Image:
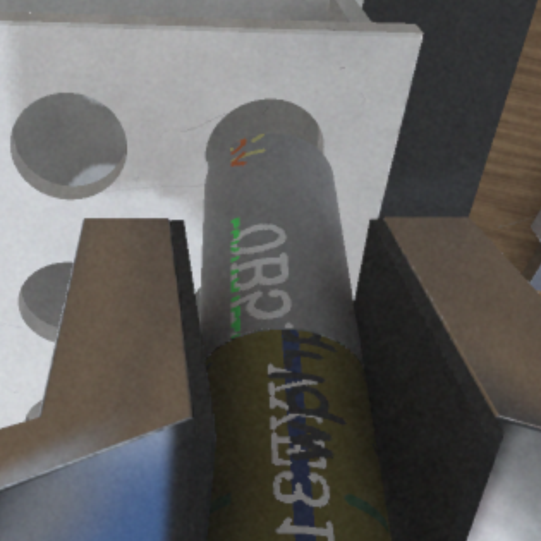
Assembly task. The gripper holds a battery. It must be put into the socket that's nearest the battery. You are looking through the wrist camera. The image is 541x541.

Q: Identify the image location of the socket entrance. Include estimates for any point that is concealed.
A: (264, 154)

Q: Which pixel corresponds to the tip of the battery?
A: (268, 186)

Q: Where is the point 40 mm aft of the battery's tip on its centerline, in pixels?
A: (286, 489)

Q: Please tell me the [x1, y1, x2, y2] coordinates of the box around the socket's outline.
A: [205, 99, 323, 205]

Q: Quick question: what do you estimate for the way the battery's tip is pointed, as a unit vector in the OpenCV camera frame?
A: [0.11, -0.68, 0.73]

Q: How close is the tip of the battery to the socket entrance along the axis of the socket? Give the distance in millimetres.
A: 16.1 mm

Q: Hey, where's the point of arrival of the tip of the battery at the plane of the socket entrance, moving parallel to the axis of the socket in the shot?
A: (251, 125)

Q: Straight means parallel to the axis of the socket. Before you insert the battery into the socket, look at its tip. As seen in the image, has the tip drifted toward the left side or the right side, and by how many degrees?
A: The right side, 7 degrees

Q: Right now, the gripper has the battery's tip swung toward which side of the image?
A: Right

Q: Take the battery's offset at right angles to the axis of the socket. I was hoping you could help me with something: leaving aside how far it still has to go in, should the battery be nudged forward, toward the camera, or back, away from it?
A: back

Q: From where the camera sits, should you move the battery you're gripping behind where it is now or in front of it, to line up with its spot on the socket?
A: Behind

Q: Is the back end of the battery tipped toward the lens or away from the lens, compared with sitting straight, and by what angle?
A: Away from the lens, 5°
